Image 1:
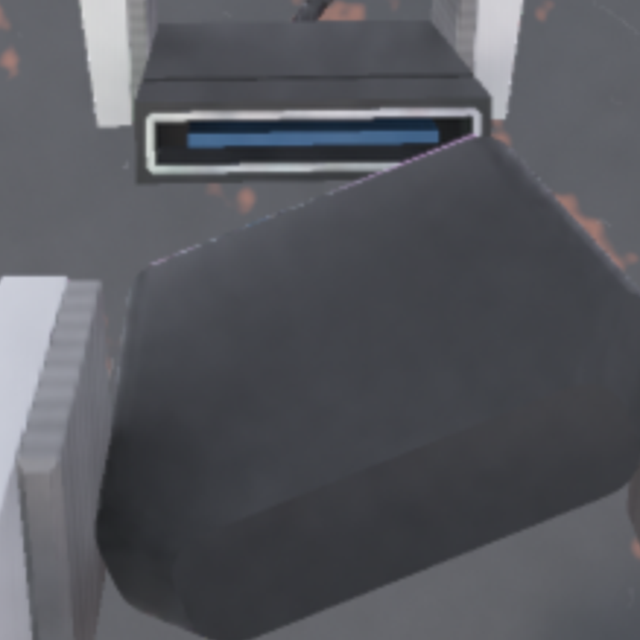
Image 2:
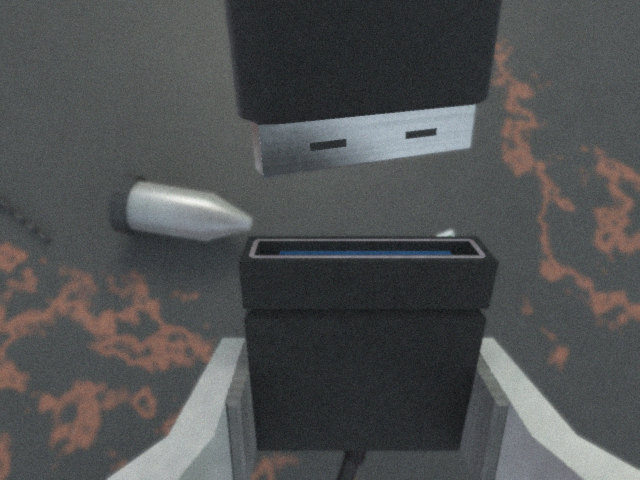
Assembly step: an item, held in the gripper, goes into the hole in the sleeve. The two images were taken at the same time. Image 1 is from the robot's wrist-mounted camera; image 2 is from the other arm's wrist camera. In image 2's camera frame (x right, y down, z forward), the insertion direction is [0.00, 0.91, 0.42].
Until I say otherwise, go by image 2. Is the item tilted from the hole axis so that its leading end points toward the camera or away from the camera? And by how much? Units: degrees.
away, 1.5°
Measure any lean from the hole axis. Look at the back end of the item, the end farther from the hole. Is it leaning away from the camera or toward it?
Toward it
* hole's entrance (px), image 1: (314,140)
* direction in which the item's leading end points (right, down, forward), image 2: [0.03, 0.90, 0.44]
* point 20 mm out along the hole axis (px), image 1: (329,209)
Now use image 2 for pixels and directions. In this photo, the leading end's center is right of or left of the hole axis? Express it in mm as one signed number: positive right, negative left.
-0.2
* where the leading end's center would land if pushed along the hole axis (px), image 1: (311,173)
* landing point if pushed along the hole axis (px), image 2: (364,238)
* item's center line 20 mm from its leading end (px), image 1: (346,308)
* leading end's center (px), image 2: (368,158)
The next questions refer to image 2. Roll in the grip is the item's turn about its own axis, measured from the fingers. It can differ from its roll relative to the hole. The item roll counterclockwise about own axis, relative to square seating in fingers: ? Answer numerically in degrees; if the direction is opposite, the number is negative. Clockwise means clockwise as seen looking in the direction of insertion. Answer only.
21.4
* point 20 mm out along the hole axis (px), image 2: (372,116)
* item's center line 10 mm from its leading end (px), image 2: (370,88)
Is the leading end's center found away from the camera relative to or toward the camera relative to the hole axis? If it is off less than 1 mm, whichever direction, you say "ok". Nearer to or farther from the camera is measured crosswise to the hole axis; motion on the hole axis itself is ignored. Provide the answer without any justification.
away
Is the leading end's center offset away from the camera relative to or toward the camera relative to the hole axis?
away
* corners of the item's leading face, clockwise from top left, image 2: (255,169), (451,143), (469,149), (263,178)
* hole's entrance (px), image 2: (365,248)
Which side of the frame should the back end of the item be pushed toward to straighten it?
Right
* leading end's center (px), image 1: (320,219)
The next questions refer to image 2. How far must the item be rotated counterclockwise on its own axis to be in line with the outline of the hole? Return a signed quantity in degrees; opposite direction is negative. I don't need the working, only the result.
-21.2
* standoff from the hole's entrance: 13.2 mm
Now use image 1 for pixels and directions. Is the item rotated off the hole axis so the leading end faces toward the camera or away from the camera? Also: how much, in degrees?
away, 1.0°
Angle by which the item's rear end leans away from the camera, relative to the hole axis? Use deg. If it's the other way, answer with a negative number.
-1.0
